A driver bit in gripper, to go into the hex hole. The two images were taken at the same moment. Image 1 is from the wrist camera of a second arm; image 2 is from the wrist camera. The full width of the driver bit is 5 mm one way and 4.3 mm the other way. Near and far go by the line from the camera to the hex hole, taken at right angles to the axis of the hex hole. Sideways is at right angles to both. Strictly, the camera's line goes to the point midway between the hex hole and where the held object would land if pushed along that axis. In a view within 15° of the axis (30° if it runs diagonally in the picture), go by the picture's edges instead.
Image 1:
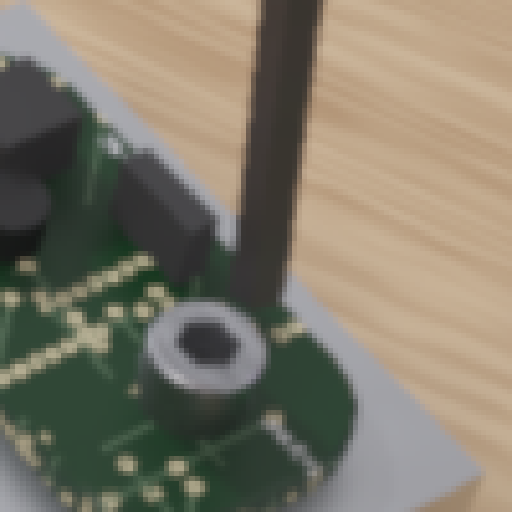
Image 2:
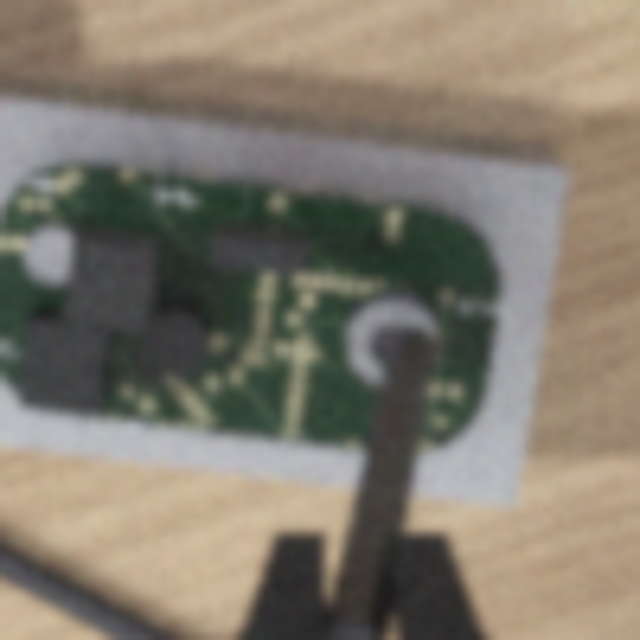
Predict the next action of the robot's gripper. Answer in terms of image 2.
Swing the driver bit's tail end 6 degrees right and 4 degrees up in the image, pivoting on its tip. Twist it 8 degrees clockwise, as seen from its tail end. Move the driver bit 2 mm left and 2 mm down in the image. Then push it straight in.
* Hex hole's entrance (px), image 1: (208, 343)
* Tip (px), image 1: (257, 290)
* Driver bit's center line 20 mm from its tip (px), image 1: (278, 117)
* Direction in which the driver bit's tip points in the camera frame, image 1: [0.11, 0.65, 0.75]
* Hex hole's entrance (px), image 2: (393, 345)
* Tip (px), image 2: (413, 345)
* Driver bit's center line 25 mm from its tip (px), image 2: (396, 431)
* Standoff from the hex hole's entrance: 7 mm
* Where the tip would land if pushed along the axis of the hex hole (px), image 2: (411, 328)
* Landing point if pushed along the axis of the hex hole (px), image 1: (240, 345)
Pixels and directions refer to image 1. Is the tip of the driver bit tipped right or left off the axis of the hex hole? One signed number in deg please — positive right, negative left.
7
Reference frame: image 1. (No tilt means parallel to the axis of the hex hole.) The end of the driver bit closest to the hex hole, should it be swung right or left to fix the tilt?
It should be swung left.
